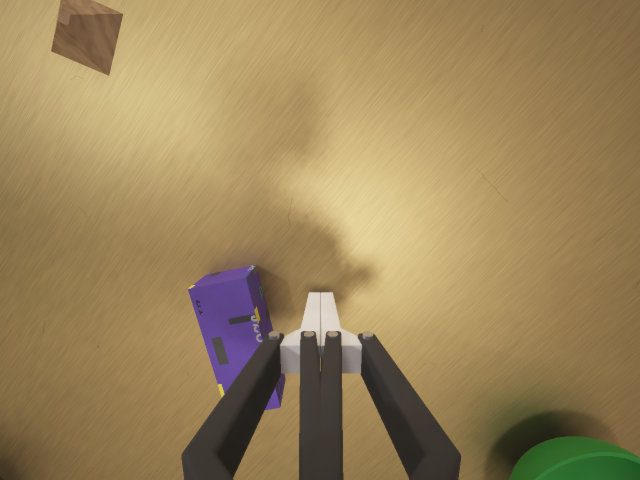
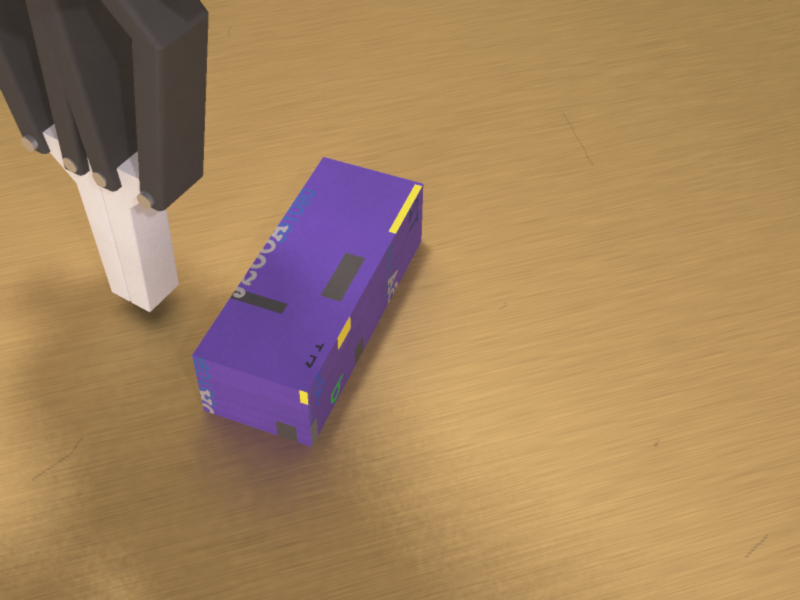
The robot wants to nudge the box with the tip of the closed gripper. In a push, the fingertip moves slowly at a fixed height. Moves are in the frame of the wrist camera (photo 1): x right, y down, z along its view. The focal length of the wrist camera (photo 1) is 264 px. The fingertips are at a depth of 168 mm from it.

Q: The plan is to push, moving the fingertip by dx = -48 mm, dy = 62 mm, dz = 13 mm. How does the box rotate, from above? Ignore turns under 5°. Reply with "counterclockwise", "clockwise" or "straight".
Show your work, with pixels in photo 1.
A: The push goes from (320, 302) to (249, 388).
In photo 1, it goes mostly down.
The center of mass is at (242, 339). Projected to the push's height, it's at (245, 332).
The push's line passes right of the center of mass.
Pushing down, right of the center of mass, turns it clockwise.
Answer: clockwise

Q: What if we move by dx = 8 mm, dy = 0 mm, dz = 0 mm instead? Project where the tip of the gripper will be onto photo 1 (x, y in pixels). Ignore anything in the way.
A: (332, 302)
